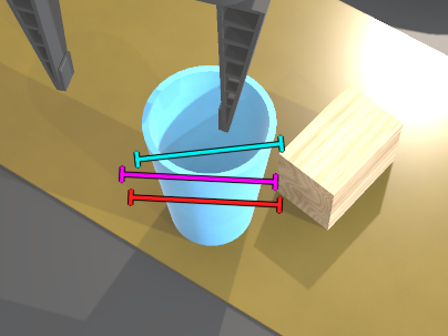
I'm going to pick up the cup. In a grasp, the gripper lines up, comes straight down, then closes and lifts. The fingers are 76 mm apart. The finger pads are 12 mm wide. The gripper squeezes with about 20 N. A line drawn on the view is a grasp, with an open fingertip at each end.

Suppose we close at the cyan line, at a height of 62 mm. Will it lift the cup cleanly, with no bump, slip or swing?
Yes
